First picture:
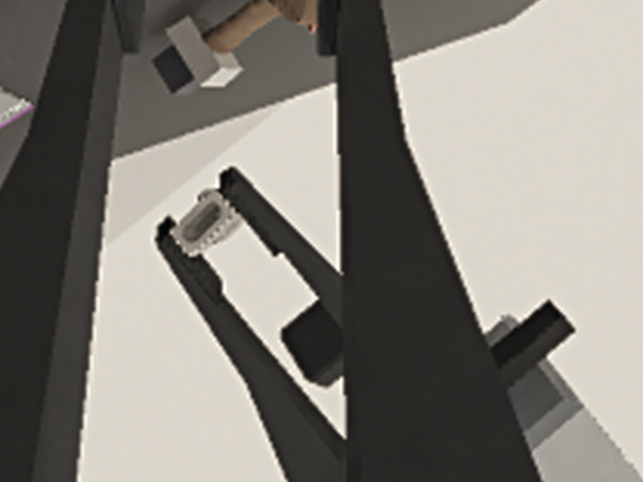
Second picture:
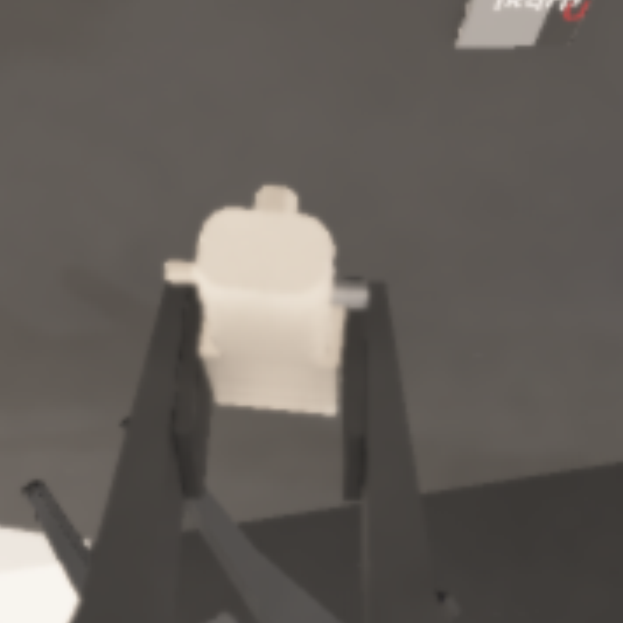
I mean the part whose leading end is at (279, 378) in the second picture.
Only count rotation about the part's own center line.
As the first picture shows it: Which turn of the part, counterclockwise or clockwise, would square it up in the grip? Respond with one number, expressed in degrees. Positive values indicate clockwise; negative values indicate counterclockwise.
5.3

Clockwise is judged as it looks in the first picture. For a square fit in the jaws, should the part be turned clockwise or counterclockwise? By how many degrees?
clockwise, 5.3°
